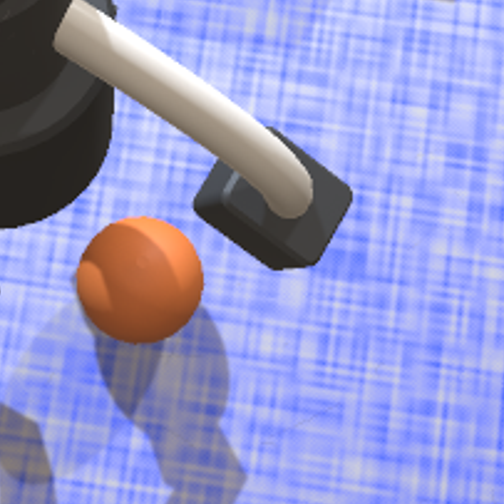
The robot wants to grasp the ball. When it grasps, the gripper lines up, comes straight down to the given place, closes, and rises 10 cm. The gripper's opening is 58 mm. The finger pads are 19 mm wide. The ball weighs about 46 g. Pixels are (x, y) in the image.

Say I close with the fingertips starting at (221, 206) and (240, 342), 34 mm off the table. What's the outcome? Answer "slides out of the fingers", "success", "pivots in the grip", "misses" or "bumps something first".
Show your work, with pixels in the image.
Way in: clear.
Between the pads: nothing. They close 2 mm to the side of it.
Answer: misses
